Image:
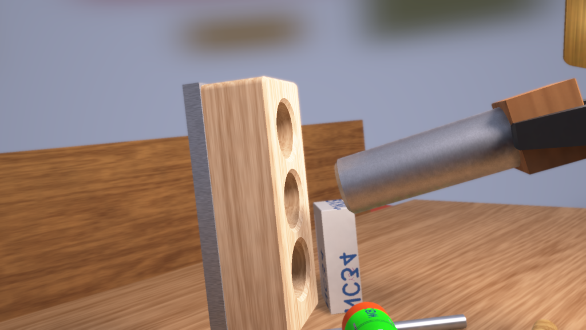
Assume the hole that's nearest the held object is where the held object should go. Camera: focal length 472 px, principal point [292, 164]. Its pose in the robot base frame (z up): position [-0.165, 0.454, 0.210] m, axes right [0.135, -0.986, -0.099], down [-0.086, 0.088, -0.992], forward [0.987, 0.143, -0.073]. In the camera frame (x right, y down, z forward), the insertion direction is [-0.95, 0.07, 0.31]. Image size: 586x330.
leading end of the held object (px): [342, 187]
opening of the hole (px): [294, 200]
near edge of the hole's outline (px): [285, 201]
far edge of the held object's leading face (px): [346, 187]
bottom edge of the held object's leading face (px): [349, 210]
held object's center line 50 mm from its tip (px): [447, 155]
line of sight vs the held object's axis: 81 deg
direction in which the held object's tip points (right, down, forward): [-0.92, 0.30, 0.25]
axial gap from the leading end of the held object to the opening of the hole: 24.8 mm
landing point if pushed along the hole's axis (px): [293, 190]
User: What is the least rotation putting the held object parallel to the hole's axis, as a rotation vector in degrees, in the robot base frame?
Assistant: [13, -2, -4]
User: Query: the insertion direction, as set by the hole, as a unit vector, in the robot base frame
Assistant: [0.17, 0.99, 0.00]
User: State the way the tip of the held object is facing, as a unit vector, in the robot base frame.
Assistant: [0.09, 0.97, -0.23]
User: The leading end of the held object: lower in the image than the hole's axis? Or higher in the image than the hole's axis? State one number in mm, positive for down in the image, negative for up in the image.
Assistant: -4.9
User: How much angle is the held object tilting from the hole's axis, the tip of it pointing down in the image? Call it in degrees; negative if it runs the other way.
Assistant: 14
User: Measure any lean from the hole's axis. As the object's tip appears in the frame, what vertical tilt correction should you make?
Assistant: Tip tilted up
